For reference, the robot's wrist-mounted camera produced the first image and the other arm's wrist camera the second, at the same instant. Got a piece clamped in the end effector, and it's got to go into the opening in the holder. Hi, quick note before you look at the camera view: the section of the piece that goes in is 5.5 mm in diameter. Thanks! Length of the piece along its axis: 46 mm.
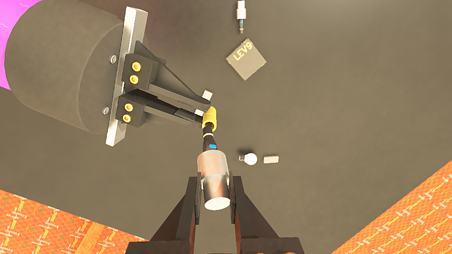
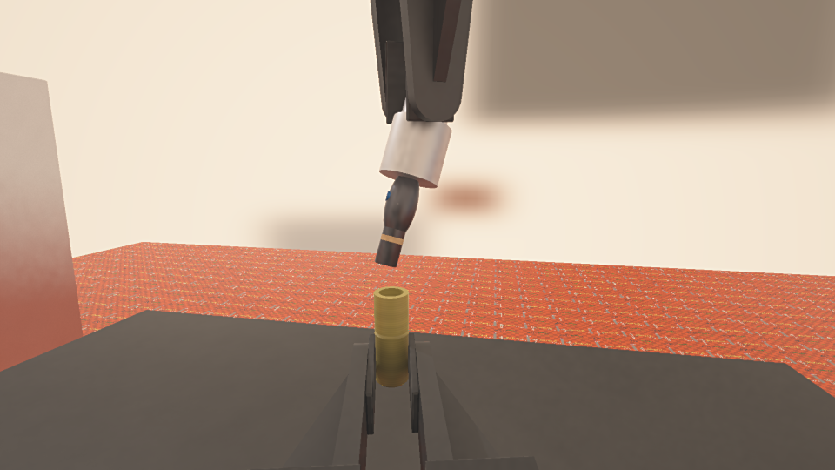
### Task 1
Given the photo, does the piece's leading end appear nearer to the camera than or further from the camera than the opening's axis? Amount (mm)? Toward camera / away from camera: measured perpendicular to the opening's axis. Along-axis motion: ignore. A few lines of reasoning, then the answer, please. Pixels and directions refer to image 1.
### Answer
Image 1: tip at (207, 129), opening at (209, 126)
Image 2: tip at (385, 264), opening at (391, 292)
Let g be the gap along the axis, d the offset away from image 1's camera, and s the offset to the right in image 1
s ≈ -1.0 mm
In image 1 it looks 1.8 mm out along the axis: 0.44 g + 0.9 d + 0.01 s = 1.8
In image 2 it looks 6.5 mm out along the axis: 0.94 g + 0.09 d + 0.33 s = 6.5
Solving: g = 7.4 mm, d = -1.6 mm
Answer: nearer, 1.6 mm
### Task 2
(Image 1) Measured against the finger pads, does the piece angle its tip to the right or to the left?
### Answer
left
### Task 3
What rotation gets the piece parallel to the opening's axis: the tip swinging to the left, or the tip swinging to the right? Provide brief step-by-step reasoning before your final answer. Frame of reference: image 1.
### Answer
Tip at (207, 129)
30 mm back along its center line: (213, 173)
If it were straight, that would be at (205, 158)
The difference has a component of 9.1 px to the right
At about 2.12 px/mm, that's 9.1 / 2.12 = 4.3 mm
Its tail end leans asin(4.3 / 30) = 8° that way, so its tip points to the left
Answer: right
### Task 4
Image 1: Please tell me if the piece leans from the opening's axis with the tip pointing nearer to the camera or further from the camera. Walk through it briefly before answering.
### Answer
Tip at (207, 129)
30 mm back along its center line: (213, 173)
If it were straight, that would be at (205, 158)
The difference has a component of 16.5 px further from the camera
At about 1.74 px/mm, that's 16.5 / 1.74 = 9.5 mm
Its tail end leans asin(9.5 / 30) = 18° that way, so its tip points nearer to the camera
Answer: nearer
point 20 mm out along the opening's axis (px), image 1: (208, 142)
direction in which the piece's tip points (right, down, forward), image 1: [-0.16, -0.70, 0.69]
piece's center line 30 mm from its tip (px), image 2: (417, 145)
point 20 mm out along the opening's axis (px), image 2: (390, 212)
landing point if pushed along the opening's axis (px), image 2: (385, 294)
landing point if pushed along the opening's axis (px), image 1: (207, 123)
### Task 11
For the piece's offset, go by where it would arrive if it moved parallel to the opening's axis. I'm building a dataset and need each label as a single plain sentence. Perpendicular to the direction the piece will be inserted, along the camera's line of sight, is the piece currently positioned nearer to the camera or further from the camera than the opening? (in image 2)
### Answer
It is positioned nearer to the camera.
